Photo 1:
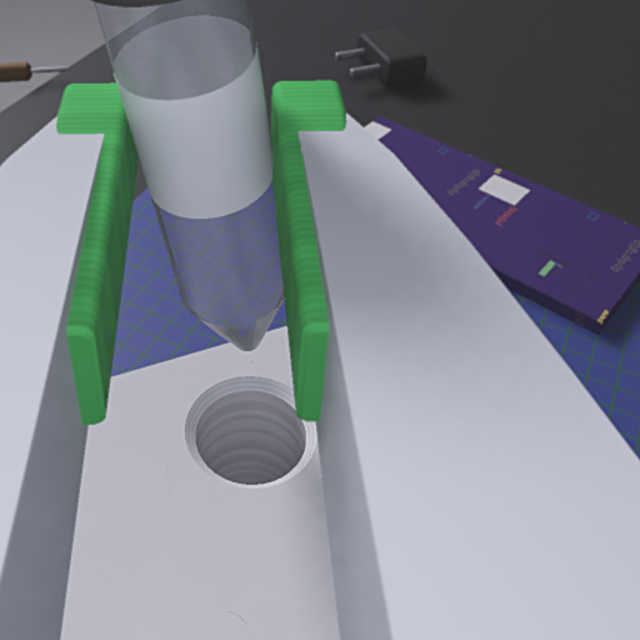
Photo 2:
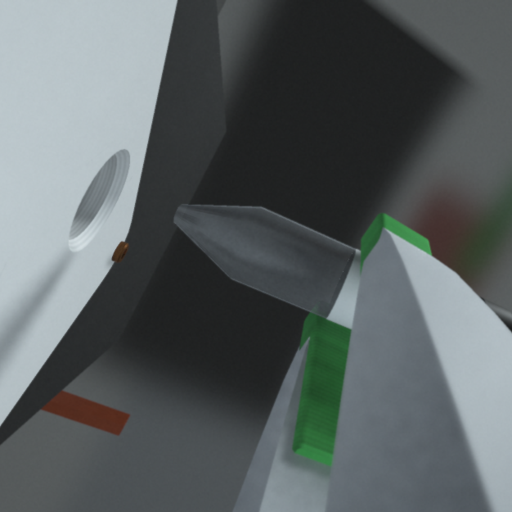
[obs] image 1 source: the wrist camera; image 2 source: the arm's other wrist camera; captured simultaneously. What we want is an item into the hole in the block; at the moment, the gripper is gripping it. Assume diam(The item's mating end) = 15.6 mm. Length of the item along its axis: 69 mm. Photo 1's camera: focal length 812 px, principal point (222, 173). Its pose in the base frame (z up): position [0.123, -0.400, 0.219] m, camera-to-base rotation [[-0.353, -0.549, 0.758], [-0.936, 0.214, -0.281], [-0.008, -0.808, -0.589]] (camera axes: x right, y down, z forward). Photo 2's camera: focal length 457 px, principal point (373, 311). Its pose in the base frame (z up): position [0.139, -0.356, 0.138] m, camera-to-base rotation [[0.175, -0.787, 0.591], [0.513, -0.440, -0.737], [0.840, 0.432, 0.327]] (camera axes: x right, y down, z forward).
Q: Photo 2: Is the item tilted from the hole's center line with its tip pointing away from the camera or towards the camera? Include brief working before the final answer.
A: If it were straight, the item would be seen about 84° from end-on
It's seen about 74° from end-on
Its rear end leans 84 - 74 = 10° towards the camera, so its tip points away from the camera
Answer: away

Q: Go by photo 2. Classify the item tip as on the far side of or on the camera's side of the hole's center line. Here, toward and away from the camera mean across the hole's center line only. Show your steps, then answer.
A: Photo 2: tip at (178, 213), hole at (101, 201)
Photo 1: tip at (247, 340), hole at (251, 428)
Let g be the gap along the axis, d the offset away from photo 2's camera, and s the offset downward in photo 2
s ≈ -4.3 mm
In photo 2 it looks 12.1 mm out along the axis: 0.97 g + 0.23 d + 0.01 s = 12.1
In photo 1 it looks 12.5 mm out along the axis: 0.59 g + 0.7 d - 0.4 s = 12.5
Solving: g = 11.1 mm, d = 6.1 mm
Answer: far side

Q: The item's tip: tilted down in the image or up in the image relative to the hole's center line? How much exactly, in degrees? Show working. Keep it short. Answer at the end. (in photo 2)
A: Tip at (178, 213)
30 mm back along its center line: (321, 275)
If it were straight, that would be at (314, 283)
The difference has a component of 9.6 px up in the image
At about 4.76 px/mm, that's 9.6 / 4.76 = 2.0 mm
Its rear end leans asin(2.0 / 30) = 4° that way, so its tip points down in the image
Answer: 4° down
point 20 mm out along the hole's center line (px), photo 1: (252, 336)
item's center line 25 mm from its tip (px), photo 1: (222, 224)
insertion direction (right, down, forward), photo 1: [0.01, 0.81, 0.59]
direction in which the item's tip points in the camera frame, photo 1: [0.15, 0.73, 0.66]
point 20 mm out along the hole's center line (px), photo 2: (211, 255)
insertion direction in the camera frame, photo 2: [-0.84, -0.43, -0.33]
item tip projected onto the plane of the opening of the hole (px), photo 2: (120, 184)
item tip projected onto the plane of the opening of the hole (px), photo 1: (247, 388)
